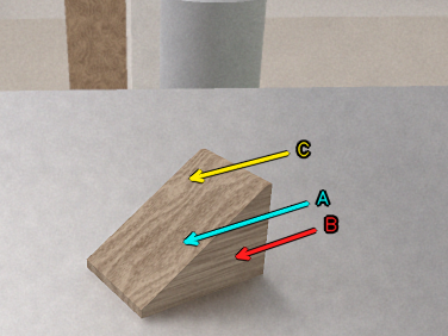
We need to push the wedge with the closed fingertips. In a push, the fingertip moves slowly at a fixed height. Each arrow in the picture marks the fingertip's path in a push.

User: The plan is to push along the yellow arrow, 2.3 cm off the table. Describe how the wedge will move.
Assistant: It slides, and turns counterclockwise by about 30° (seen from above).
